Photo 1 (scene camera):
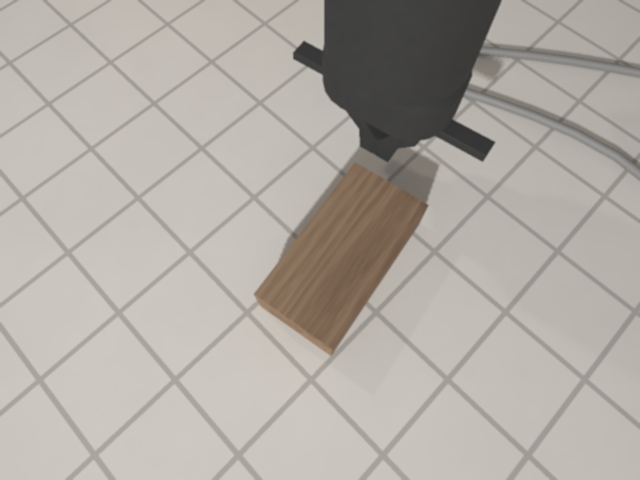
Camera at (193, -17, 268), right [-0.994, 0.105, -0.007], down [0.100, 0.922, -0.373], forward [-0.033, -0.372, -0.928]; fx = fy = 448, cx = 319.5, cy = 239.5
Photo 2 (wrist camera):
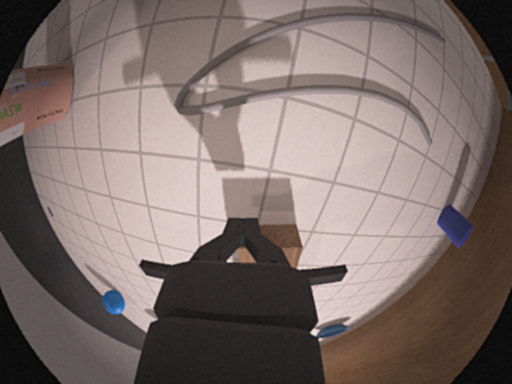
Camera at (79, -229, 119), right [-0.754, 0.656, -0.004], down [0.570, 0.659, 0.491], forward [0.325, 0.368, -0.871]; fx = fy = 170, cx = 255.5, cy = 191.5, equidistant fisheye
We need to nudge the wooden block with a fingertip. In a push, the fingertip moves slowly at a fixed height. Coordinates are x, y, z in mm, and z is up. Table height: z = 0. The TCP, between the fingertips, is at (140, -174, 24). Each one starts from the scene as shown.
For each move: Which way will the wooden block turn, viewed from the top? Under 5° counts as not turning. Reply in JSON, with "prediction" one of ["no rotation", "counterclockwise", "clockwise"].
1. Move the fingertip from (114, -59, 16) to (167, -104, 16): {"prediction": "no rotation"}
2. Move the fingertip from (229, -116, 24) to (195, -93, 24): {"prediction": "counterclockwise"}
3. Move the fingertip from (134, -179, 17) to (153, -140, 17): {"prediction": "no rotation"}
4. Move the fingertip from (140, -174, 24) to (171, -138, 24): {"prediction": "counterclockwise"}
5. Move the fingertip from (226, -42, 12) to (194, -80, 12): {"prediction": "no rotation"}
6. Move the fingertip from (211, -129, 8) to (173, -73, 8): {"prediction": "counterclockwise"}
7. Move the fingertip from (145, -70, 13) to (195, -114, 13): {"prediction": "clockwise"}
